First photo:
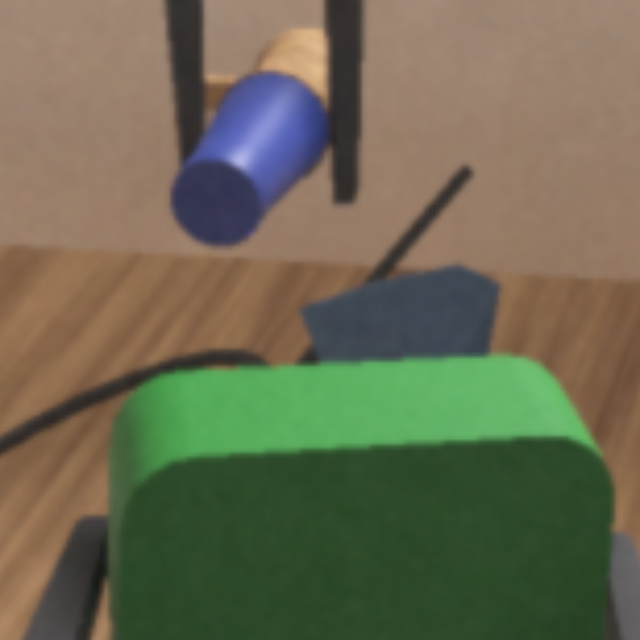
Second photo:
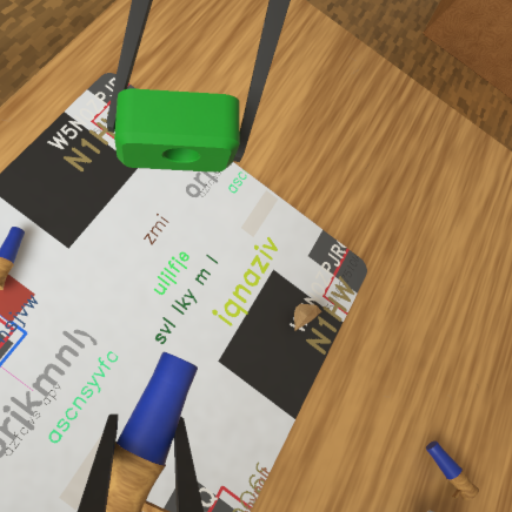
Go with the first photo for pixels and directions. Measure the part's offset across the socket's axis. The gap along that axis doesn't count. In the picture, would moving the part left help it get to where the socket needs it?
No
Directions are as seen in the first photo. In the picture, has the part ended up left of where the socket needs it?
Yes
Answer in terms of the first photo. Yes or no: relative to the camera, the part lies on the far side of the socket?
No
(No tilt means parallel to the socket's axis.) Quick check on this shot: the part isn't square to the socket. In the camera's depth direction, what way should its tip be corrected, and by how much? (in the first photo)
Away from the camera, 6.0°
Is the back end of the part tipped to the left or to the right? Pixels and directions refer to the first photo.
right
